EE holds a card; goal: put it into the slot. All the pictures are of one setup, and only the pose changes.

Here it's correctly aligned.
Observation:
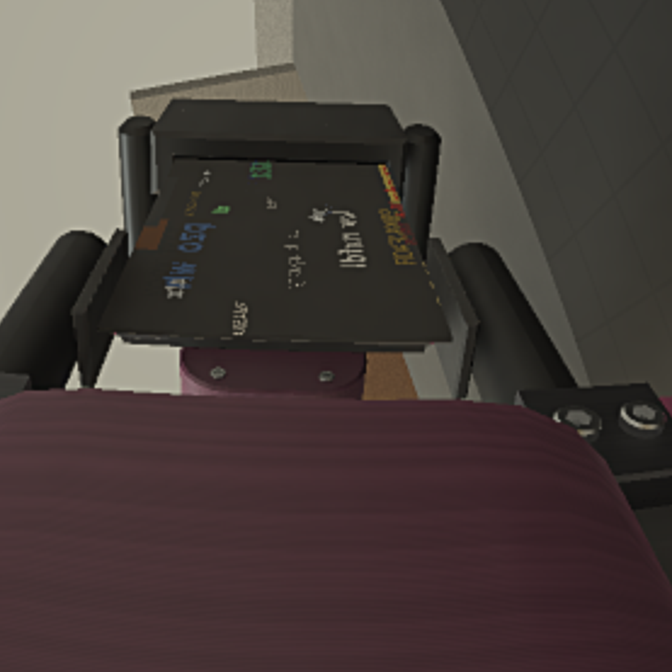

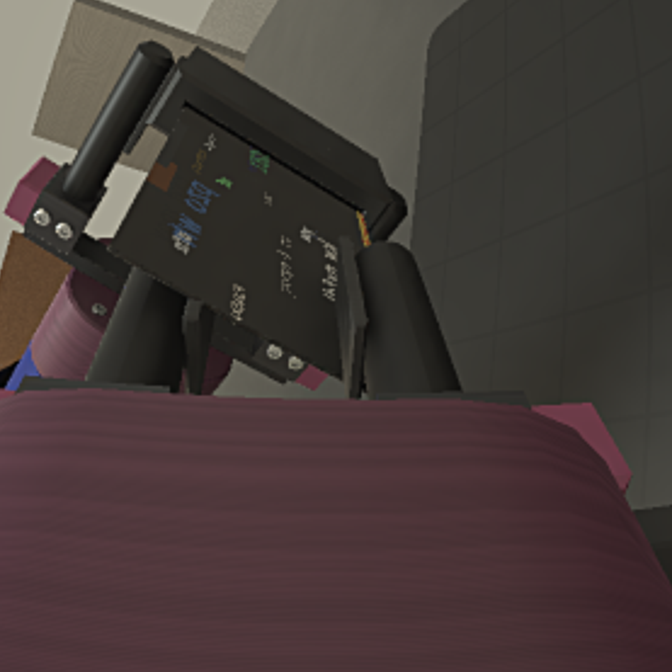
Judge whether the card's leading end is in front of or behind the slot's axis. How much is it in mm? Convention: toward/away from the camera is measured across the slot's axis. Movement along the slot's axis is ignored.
in front, 0.1 mm
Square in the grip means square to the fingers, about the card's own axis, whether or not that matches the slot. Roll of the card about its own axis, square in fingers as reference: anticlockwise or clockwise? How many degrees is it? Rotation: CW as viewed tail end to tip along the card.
clockwise, 31 degrees
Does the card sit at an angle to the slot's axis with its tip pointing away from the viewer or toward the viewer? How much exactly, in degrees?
0 degrees
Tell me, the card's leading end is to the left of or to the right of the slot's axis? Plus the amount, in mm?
left, 0.1 mm

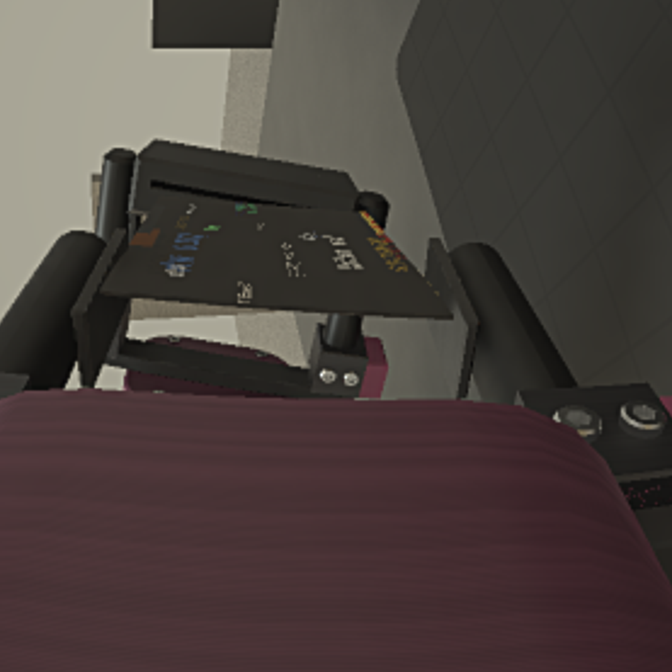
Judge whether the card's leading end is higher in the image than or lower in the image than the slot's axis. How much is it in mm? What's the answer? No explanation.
higher, 3.0 mm
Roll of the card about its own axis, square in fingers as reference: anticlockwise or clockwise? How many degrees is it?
clockwise, 4 degrees
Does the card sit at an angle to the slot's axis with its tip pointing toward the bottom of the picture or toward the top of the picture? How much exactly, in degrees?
down, 2 degrees
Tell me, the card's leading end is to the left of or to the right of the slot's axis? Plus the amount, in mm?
right, 5.3 mm

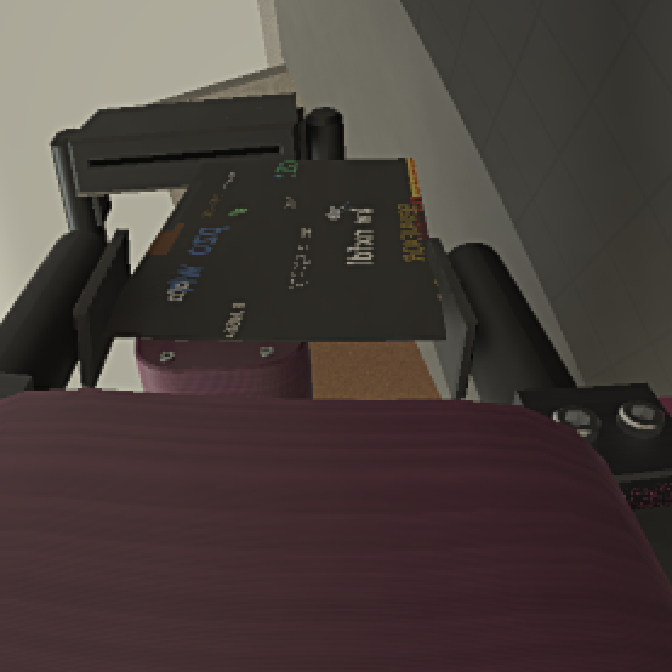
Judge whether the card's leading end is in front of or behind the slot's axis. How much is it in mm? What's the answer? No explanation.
in front, 11.1 mm
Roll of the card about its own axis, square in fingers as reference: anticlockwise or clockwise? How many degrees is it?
anticlockwise, 5 degrees
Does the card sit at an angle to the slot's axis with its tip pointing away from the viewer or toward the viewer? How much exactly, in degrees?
toward, 2 degrees
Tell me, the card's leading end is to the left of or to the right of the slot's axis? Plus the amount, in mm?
right, 33.0 mm

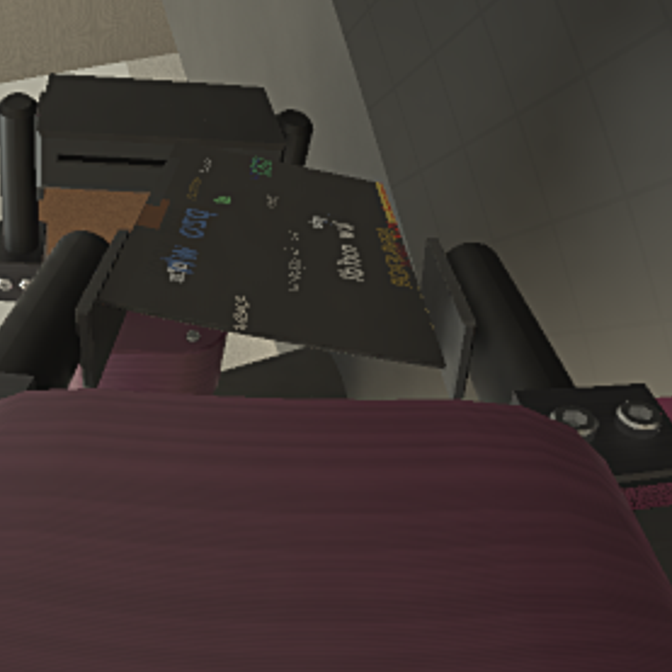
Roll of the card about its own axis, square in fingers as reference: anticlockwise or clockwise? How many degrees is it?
clockwise, 11 degrees
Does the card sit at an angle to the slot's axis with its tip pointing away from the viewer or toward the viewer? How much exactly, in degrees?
away, 14 degrees
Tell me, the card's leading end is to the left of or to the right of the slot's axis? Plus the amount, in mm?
right, 29.7 mm

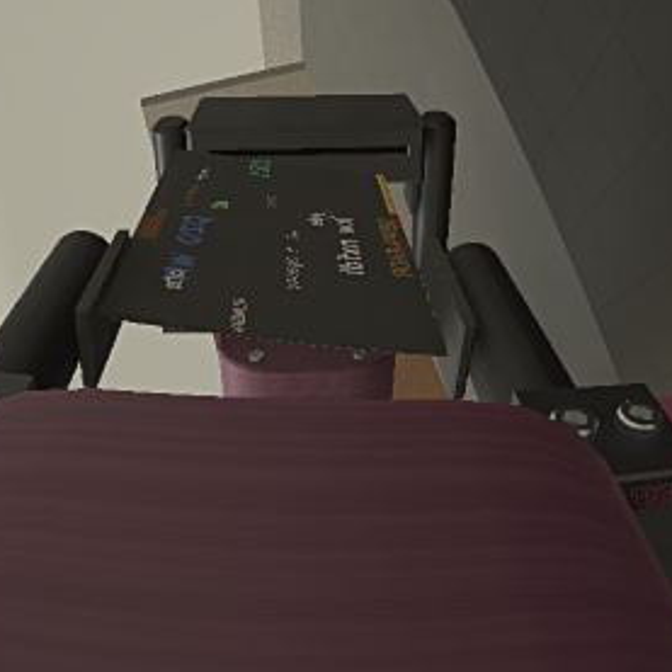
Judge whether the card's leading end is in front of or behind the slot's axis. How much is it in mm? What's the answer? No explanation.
in front, 1.5 mm
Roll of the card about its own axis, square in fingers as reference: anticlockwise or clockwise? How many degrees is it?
clockwise, 6 degrees
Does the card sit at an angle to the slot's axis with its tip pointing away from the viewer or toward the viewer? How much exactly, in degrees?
0 degrees
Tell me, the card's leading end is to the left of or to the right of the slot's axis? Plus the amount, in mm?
left, 7.9 mm

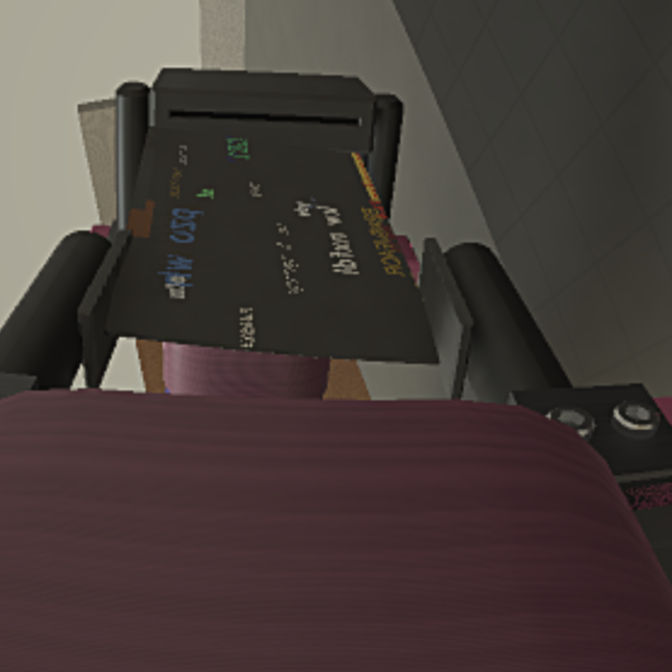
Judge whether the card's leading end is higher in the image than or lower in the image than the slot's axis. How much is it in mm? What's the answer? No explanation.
higher, 0.3 mm
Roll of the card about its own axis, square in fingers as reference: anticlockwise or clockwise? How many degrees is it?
clockwise, 8 degrees
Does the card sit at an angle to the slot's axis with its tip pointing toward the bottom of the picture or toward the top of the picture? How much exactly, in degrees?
up, 7 degrees
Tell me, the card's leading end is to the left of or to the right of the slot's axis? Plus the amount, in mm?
left, 3.9 mm

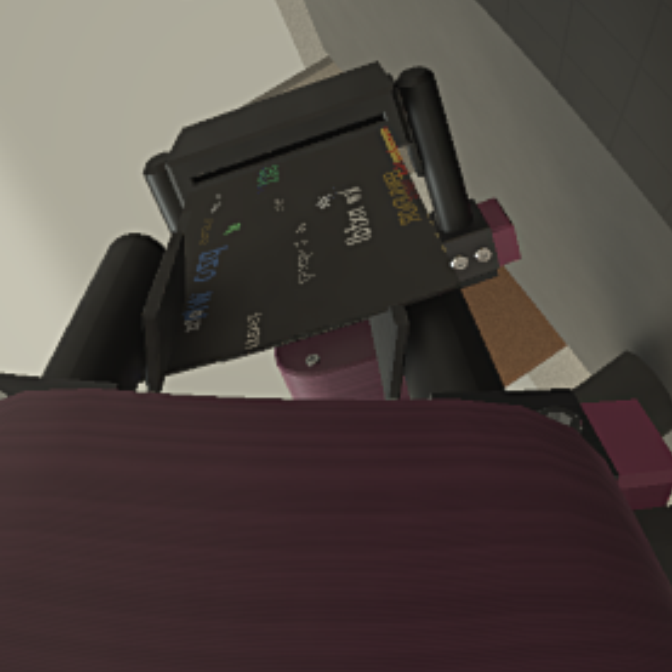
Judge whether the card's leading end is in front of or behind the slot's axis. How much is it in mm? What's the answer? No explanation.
in front, 0.1 mm
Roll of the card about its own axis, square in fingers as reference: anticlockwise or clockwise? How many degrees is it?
anticlockwise, 21 degrees
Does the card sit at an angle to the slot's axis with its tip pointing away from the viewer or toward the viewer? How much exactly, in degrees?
0 degrees
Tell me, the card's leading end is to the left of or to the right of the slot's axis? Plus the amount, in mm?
left, 0.2 mm
